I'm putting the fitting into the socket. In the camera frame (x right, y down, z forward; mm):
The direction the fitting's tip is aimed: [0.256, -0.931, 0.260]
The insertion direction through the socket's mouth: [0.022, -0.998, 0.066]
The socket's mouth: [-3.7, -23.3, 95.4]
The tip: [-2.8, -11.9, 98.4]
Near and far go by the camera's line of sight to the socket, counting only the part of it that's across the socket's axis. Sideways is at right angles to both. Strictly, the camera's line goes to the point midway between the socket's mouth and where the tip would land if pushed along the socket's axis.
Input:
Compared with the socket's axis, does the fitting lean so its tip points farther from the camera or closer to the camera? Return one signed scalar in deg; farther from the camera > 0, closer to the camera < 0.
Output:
11
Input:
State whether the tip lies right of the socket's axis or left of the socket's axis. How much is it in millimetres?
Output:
1 mm right
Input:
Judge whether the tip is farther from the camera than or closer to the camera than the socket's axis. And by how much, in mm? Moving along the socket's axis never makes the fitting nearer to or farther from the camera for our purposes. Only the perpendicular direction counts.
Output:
4 mm farther
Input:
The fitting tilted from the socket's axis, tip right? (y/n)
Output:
Yes
